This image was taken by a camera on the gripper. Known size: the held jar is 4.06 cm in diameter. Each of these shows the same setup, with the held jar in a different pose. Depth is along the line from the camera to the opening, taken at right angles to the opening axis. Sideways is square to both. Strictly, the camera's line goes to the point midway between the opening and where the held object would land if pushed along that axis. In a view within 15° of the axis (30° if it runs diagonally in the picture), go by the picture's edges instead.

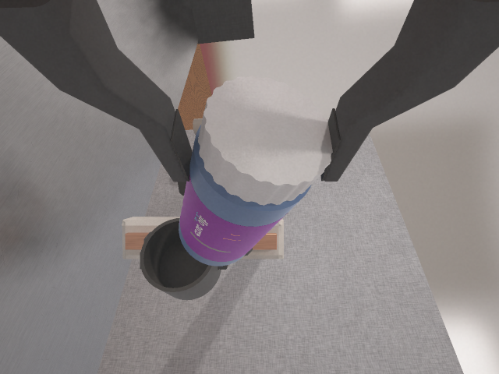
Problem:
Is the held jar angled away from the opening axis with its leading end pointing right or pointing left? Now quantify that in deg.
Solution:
14° left

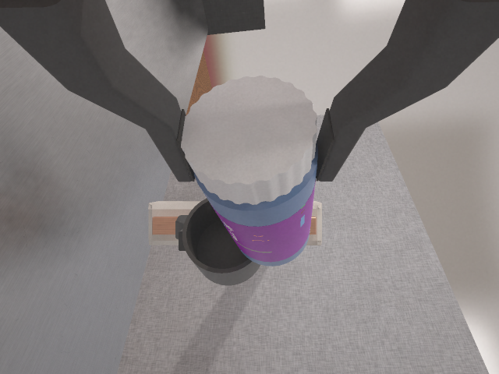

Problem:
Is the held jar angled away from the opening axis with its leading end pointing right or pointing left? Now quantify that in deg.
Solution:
8° right

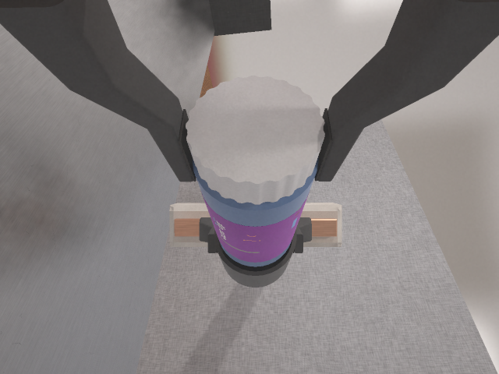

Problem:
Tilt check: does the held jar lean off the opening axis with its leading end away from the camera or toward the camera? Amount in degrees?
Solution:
0°

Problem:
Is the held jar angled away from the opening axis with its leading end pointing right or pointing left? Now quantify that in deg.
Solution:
0°

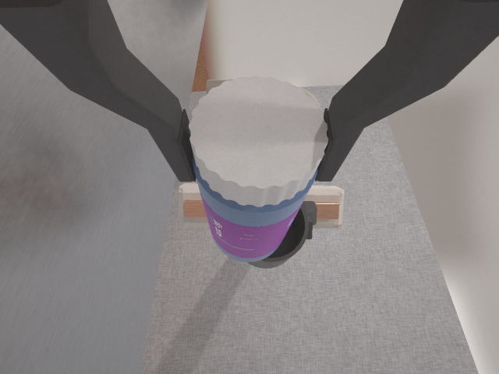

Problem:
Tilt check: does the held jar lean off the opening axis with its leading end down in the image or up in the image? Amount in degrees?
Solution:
5° down

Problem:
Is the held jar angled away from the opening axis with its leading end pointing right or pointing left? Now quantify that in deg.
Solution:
1° left

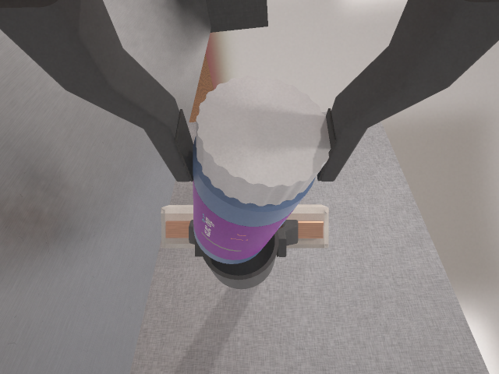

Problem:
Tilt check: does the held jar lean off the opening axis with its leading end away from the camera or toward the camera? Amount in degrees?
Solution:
2° away

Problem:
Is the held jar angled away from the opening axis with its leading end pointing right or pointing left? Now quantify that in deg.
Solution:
11° left

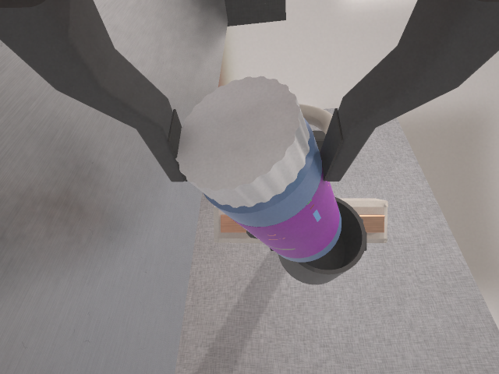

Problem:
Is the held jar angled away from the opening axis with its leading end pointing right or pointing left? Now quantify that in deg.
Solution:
18° right

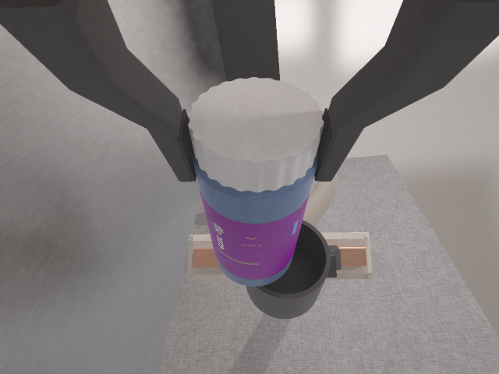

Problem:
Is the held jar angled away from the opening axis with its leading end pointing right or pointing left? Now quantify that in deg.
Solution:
3° left

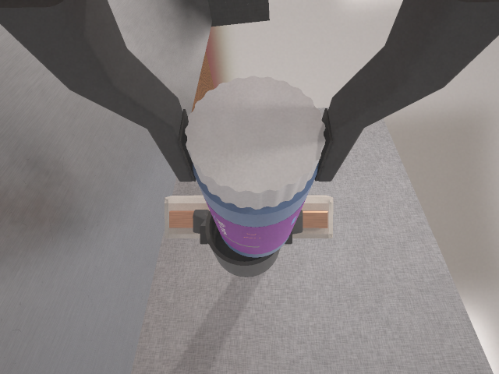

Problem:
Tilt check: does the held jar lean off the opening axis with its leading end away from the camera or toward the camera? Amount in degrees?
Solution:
3° away

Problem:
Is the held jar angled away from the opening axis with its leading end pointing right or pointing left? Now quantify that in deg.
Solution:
0°
